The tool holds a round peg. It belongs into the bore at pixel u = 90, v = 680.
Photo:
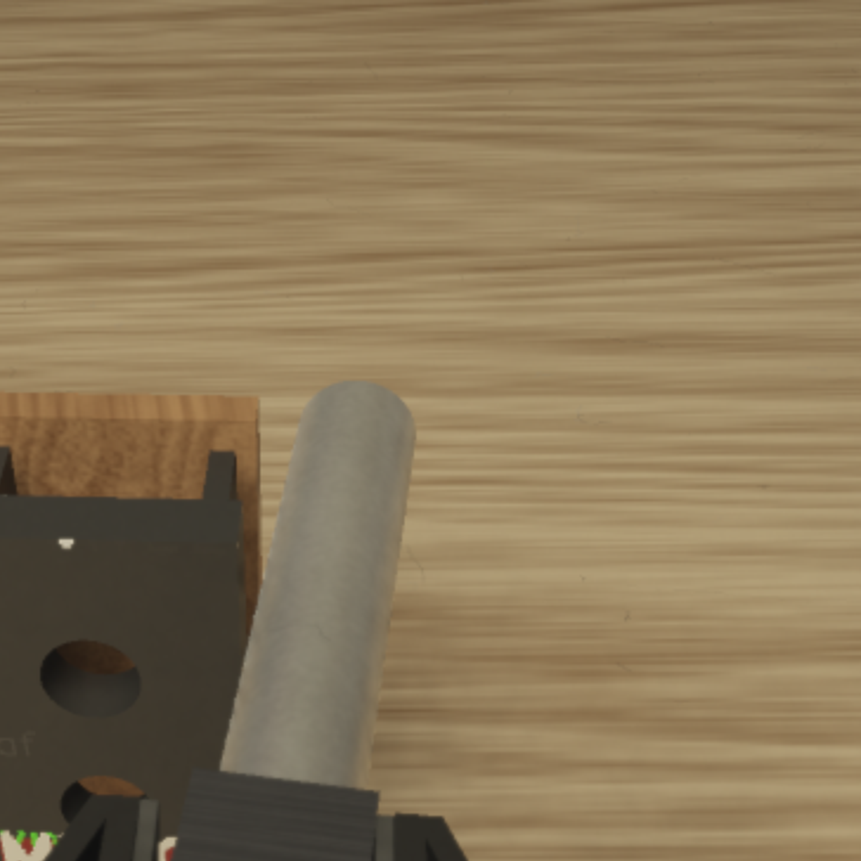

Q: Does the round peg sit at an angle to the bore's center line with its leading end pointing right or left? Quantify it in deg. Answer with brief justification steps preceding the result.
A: Leading end at [356, 433]
50 mm back along its center line: [288, 803]
If it were straight, that would be at [336, 807]
The difference has a component of 47.4 px left
At about 13.3 px/mm, that's 47.4 / 13.3 = 3.6 mm
Its back end leans asin(3.6 / 50) = 4° that way, so its leading end points right
Answer: right, 4°

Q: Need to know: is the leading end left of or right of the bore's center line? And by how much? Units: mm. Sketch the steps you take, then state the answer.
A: Leading end at [356, 433], bore at [90, 680]
Gap along the axis ≈ 1.7 mm
Pushed straight in, it lands at [357, 423]
Its miss has a component of 225.7 px right
Scale that way ≈ 9.57 px/mm
Offset = 225.7 / 9.57 = 23.6 mm
Answer: right, 23.6 mm

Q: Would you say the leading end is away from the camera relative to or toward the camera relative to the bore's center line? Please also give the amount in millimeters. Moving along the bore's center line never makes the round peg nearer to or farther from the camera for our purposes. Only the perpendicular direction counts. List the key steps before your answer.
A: Leading end at [356, 433], bore at [90, 680]
Gap along the axis ≈ 1.7 mm
Pushed straight in, it lands at [357, 423]
Its miss has a component of 292.1 px toward the camera
Scale that way ≈ 7.77 px/mm
Offset = 292.1 / 7.77 = 37.6 mm
Answer: toward, 37.6 mm
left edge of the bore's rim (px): [39, 672]
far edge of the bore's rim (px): [87, 717]
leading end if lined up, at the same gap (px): [88, 690]
